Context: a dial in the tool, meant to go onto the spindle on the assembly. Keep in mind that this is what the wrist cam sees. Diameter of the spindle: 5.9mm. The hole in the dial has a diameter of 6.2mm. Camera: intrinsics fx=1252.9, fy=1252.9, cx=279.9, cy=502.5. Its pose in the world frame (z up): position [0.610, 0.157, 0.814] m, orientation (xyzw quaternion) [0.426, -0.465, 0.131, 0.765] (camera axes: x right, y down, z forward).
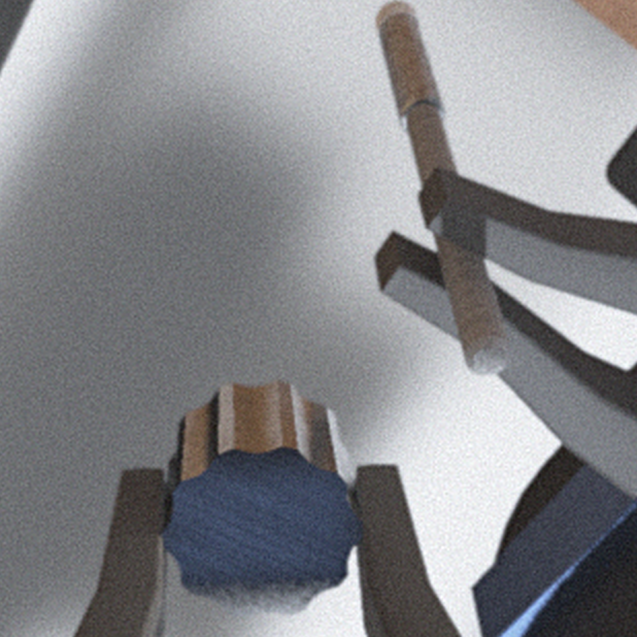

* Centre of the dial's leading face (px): [259, 462]
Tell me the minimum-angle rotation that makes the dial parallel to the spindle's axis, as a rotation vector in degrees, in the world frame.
[7, -3, 11]
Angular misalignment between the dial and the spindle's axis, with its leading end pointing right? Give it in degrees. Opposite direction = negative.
-2
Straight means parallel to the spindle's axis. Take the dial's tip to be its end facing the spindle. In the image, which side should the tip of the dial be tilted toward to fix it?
Right
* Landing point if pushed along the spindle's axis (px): [258, 448]
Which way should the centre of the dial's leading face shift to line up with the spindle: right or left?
Right
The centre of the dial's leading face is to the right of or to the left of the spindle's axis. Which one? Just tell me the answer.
Left
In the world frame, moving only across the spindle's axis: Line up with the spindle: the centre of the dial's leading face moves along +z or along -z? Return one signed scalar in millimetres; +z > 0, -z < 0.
16.2
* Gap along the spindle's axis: 2.8 mm
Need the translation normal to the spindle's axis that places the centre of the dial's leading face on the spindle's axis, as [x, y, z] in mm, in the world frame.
[26.1, -5.7, 16.2]
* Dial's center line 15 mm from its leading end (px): [262, 519]
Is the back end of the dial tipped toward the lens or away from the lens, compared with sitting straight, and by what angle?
Toward the lens, 14°
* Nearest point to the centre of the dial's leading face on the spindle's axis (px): [493, 374]
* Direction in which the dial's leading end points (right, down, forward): [-0.04, -0.47, 0.88]
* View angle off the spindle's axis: 37°
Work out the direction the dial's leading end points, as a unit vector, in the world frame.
[-0.27, -0.96, -0.10]
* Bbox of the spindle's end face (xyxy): [472, 346, 506, 374]
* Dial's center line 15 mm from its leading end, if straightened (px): [262, 544]
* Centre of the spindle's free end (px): [489, 360]
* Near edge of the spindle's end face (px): [488, 346]
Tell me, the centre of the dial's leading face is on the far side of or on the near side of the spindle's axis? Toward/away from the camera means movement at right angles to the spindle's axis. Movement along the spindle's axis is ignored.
Far side
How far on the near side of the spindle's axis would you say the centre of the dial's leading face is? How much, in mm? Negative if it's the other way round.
-8.2
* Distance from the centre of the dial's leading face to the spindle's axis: 31.2 mm
